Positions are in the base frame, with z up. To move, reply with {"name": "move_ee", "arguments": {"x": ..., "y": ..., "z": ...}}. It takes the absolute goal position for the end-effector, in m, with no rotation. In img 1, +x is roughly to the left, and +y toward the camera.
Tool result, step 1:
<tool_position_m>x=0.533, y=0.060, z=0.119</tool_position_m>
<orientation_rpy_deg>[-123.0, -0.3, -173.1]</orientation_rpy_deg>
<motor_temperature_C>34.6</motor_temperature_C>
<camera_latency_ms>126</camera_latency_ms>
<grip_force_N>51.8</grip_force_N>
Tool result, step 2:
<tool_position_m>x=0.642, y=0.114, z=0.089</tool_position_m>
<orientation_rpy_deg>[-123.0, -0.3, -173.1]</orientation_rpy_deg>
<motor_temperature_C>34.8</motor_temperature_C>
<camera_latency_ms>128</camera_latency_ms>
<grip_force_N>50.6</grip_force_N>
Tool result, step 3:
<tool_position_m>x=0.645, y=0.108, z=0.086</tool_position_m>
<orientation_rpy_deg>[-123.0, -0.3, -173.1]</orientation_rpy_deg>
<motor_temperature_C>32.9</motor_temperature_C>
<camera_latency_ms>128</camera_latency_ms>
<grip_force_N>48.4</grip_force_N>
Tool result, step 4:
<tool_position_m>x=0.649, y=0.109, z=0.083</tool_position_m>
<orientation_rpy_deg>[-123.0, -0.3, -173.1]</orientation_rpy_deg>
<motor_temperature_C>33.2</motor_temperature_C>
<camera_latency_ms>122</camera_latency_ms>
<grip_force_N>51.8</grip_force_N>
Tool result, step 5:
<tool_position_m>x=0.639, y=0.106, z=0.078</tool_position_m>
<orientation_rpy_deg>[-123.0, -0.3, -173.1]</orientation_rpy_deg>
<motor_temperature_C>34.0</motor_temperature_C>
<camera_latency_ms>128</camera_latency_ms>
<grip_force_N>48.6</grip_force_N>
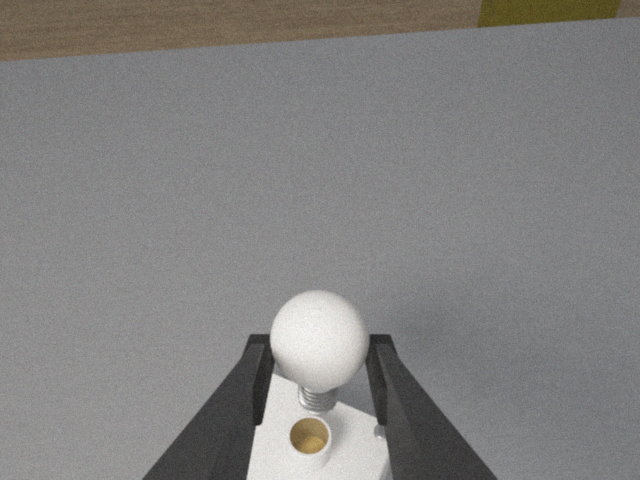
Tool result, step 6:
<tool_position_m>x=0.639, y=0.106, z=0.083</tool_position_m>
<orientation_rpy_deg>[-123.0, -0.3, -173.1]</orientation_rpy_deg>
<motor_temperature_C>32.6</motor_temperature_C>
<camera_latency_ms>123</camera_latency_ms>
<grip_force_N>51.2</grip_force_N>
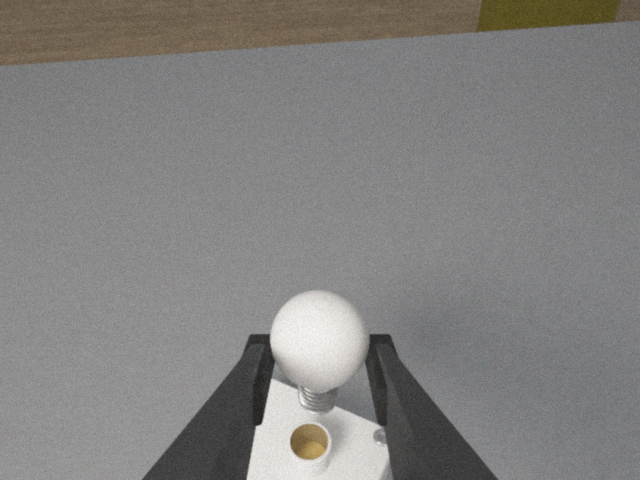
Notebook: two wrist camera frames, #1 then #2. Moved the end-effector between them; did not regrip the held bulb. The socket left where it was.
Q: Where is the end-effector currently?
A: x=0.639, y=0.106, z=0.083
